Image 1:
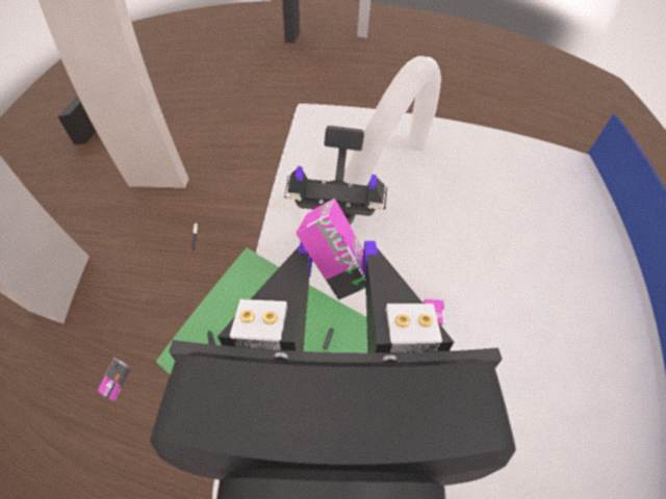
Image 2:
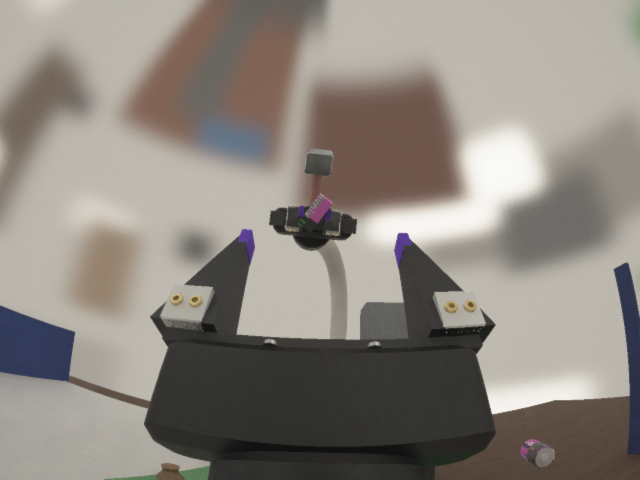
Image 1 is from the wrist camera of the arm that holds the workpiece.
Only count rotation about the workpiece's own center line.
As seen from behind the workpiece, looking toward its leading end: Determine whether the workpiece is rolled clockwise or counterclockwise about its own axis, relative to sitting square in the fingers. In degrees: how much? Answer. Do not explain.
counterclockwise, 30°
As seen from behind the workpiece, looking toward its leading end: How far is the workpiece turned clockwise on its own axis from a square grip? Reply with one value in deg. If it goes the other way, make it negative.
-30
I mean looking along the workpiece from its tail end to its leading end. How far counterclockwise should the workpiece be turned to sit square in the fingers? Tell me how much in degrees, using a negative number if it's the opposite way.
-30
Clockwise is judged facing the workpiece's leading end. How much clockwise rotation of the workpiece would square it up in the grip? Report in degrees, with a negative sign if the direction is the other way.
-30
